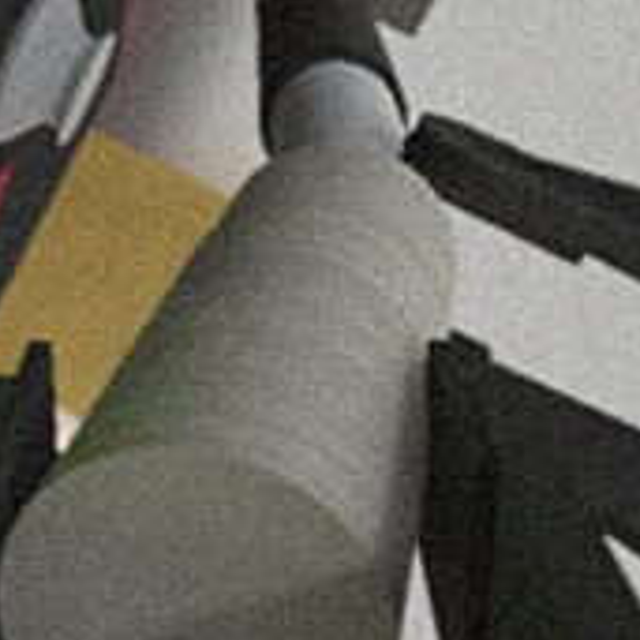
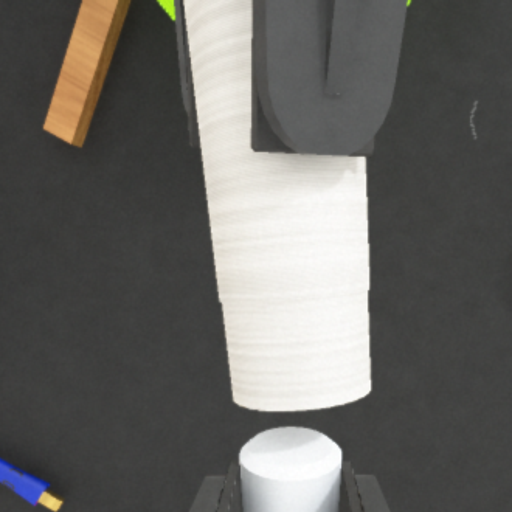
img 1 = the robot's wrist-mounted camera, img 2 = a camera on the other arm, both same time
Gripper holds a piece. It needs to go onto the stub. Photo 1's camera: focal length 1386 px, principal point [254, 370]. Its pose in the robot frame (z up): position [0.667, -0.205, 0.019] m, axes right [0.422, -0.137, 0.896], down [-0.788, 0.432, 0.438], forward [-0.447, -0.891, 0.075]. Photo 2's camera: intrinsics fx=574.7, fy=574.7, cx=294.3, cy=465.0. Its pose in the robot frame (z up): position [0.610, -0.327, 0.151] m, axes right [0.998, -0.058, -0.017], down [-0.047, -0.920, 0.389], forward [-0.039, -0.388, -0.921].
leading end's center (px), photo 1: [337, 257]
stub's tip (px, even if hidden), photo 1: [361, 262]
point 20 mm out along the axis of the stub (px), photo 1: [373, 326]
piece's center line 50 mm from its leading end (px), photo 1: [258, 459]
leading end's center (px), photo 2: [301, 393]
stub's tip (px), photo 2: [290, 445]
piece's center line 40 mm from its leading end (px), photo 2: [285, 182]
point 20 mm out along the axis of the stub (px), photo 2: [290, 353]
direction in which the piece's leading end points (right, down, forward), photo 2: [0.08, 0.94, 0.34]
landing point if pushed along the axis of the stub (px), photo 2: [301, 434]
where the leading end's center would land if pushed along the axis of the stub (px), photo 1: [332, 230]
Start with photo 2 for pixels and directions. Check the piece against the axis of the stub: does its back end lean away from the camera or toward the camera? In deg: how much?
away, 10°
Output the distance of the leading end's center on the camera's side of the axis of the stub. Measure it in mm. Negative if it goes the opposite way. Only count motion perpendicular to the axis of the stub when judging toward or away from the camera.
-5.2
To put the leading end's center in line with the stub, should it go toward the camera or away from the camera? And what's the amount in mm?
toward, 5.2 mm
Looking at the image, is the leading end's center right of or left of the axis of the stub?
right
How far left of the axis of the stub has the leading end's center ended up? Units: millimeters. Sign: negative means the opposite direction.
-2.3
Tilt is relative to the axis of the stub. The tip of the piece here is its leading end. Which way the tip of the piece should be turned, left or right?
It should be turned to the left.
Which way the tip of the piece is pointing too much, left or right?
It points too much to the right.
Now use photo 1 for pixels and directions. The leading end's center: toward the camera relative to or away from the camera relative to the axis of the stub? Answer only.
toward
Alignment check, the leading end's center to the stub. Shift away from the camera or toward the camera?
away
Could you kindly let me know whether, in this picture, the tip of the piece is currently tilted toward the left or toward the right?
The tip is tilted toward the right.
